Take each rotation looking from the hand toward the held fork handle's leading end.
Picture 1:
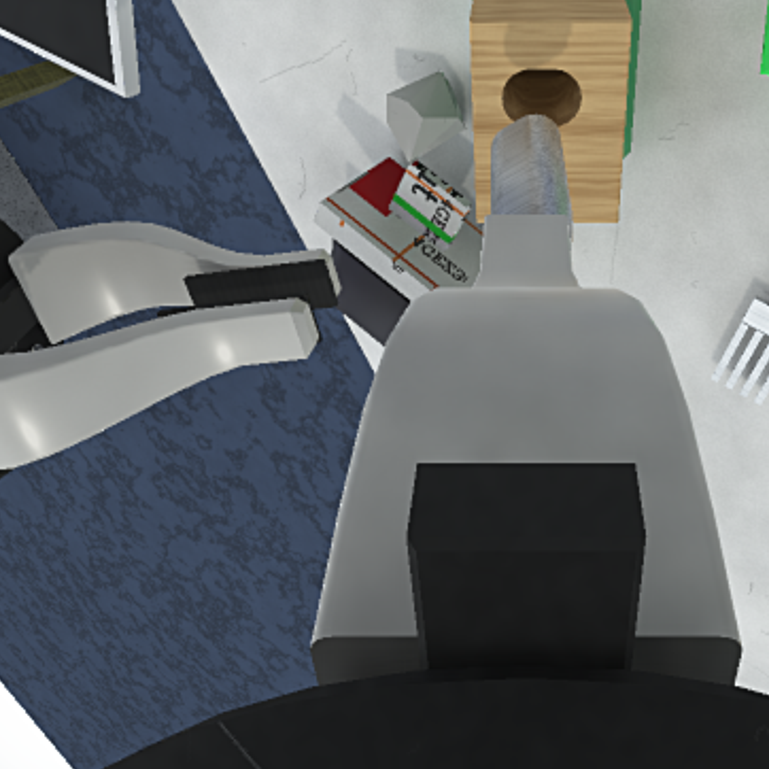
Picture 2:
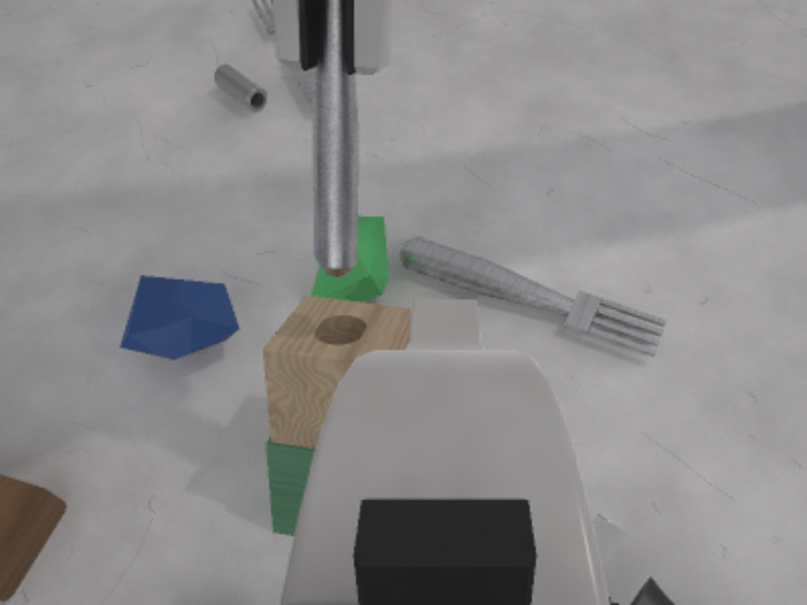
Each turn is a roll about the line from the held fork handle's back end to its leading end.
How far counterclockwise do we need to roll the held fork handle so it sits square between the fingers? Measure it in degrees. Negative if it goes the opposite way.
-31.5
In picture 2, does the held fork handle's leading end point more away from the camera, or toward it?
Away
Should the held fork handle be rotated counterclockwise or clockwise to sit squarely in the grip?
Clockwise
